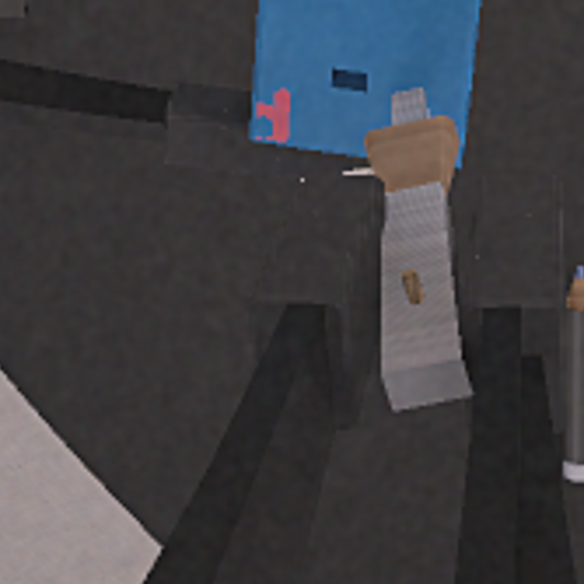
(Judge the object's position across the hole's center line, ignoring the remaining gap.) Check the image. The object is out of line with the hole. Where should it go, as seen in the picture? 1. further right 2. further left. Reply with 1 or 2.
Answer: 2
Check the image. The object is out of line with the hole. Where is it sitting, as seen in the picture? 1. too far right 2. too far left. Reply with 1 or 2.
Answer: 1
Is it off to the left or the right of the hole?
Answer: right
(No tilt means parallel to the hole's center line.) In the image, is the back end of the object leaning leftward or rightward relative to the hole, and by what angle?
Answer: Rightward, 6°
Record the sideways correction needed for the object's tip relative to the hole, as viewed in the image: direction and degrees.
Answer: Right, 6°
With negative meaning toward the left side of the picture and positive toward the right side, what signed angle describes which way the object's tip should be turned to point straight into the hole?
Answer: +6°
